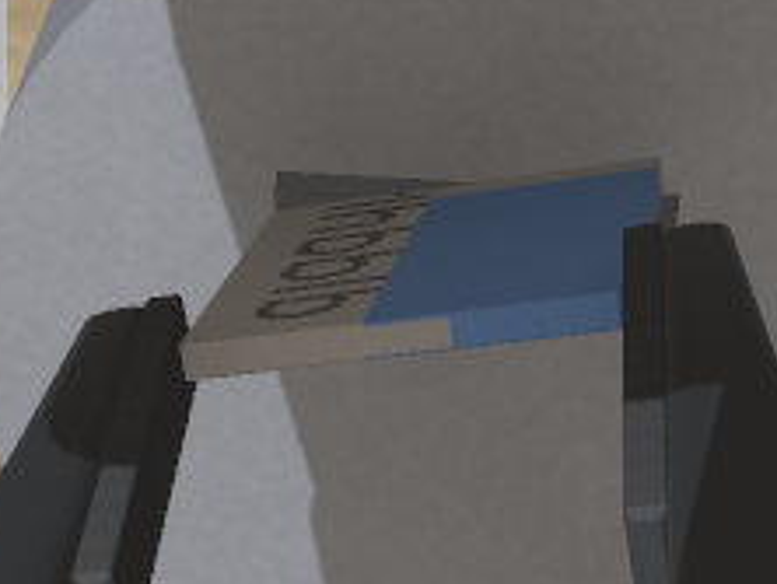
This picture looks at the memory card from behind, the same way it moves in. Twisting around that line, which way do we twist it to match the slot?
Clockwise.

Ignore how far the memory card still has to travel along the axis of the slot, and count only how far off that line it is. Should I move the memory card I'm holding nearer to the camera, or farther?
I should move it farther.

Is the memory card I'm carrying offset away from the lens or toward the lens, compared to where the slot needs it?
It's offset toward the lens.

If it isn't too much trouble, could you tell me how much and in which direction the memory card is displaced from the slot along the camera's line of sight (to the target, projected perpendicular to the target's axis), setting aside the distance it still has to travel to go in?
0.7 mm toward the camera

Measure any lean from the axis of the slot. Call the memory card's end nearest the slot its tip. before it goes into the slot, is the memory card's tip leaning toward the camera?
no

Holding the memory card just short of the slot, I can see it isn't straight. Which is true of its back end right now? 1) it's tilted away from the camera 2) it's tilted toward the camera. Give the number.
2

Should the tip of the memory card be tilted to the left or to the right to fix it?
The tip should be tilted to the left.

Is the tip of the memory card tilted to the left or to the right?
The tip is tilted to the right.

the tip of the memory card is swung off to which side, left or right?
right
